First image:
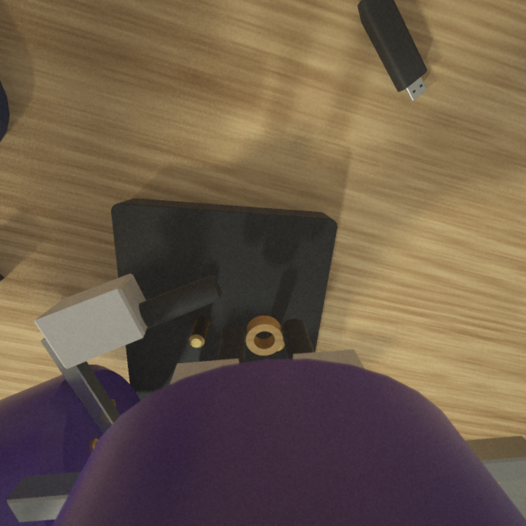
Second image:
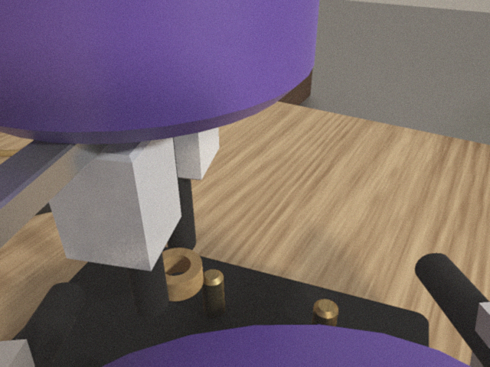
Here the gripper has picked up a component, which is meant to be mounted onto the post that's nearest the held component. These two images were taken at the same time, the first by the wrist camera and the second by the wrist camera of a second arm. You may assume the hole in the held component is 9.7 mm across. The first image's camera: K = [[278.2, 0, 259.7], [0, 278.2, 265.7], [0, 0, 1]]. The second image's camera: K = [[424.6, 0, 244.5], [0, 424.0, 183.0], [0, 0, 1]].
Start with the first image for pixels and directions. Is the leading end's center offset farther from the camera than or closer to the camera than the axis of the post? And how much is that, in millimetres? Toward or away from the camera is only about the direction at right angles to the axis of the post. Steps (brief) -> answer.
The first image: leading end at (263, 330), post at (276, 346)
The second image: leading end at (178, 282), post at (211, 274)
Let g be the gap along the axis, d the offset away from the first image's camera, and s the offset to the right in the first image
s ≈ -5.5 mm
In the first image it looks -8.3 mm out along the axis: 0.6 g + 0.8 d + 0.03 s = -8.3
In the second image it looks -1.6 mm out along the axis: 0.71 g - 0.2 d + 0.68 s = -1.6
Solving: g = 0.1 mm, d = -10.3 mm
Final answer: 10.3 mm closer

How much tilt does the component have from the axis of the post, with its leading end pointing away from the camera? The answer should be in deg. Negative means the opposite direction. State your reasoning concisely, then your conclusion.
If it were straight, the component would be seen about 34° from end-on
It's seen about 34° from end-on
Its tail end leans 34 - 34 = 0°
Final answer: 0
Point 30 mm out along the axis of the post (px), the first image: (283, 394)
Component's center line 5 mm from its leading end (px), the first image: (264, 336)
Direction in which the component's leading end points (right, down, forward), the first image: [-0.03, -0.35, 0.94]
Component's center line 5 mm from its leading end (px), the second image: (176, 271)
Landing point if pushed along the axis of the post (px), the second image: (178, 282)
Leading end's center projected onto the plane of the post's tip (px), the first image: (263, 330)
